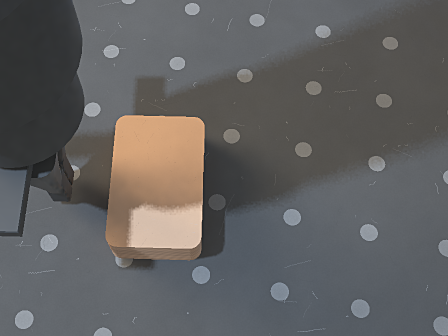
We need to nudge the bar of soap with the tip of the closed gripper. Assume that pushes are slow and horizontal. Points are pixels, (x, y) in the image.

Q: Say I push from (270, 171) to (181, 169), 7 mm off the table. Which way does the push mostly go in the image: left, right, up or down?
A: left

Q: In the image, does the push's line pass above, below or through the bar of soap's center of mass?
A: Above it

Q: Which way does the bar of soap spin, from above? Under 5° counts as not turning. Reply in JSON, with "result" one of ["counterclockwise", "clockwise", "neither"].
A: {"result": "counterclockwise"}
